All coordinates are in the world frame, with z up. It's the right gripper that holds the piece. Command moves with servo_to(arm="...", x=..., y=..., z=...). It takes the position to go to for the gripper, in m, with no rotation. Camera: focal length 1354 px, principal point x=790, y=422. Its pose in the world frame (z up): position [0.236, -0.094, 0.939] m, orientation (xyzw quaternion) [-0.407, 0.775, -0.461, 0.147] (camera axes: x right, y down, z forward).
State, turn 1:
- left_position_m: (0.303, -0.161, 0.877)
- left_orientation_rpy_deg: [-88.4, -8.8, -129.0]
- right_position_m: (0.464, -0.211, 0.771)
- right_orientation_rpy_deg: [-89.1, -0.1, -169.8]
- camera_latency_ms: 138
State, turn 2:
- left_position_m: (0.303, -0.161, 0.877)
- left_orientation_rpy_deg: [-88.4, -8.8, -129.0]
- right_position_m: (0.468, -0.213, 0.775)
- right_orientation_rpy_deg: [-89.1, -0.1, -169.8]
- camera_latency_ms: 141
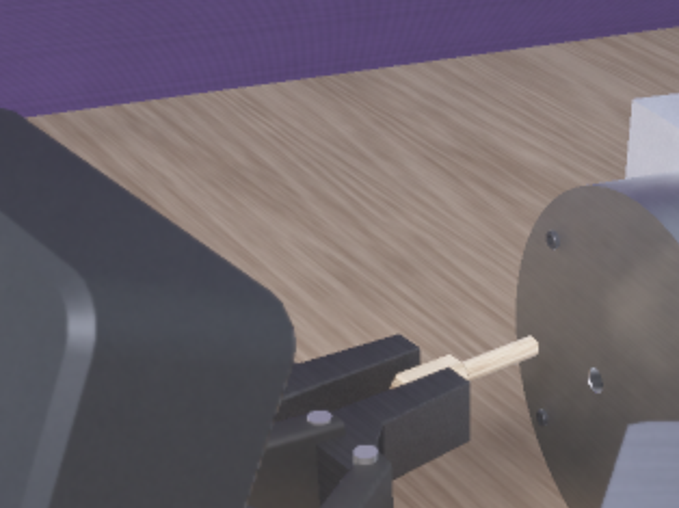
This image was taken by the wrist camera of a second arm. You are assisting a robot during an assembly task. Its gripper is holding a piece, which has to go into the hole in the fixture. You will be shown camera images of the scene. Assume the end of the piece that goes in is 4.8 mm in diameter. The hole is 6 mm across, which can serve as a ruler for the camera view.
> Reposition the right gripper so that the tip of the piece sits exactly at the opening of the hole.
servo_to(arm="right", x=0.459, y=-0.225, z=0.768)
